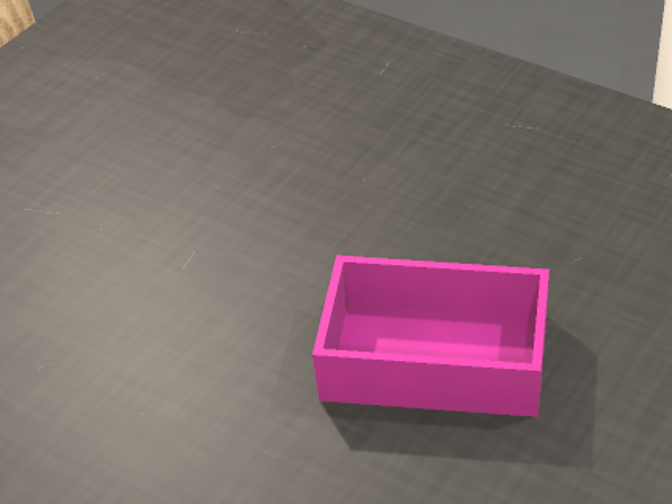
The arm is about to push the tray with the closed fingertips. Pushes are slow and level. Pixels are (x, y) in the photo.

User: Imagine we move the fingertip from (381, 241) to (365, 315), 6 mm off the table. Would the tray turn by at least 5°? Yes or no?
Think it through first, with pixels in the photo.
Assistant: In the photo, it goes mostly down.
The center of mass is at (435, 340). Projected to the push's height, it's at (435, 348).
The push's line passes left of the center of mass.
Pushing down, left of the center of mass, turns it counterclockwise.
Answer: Yes
